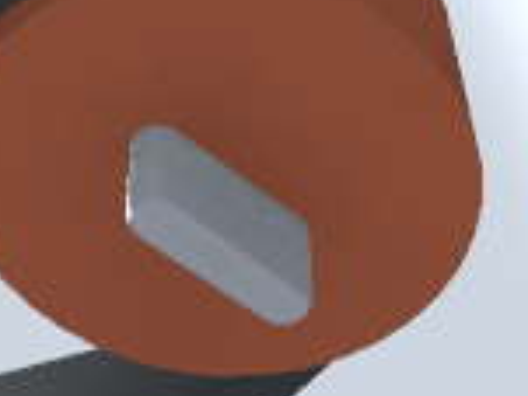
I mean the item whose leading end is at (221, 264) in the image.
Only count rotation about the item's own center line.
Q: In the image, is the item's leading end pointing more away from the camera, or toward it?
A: Toward
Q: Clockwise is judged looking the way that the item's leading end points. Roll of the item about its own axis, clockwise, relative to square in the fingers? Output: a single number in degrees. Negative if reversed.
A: 14.4
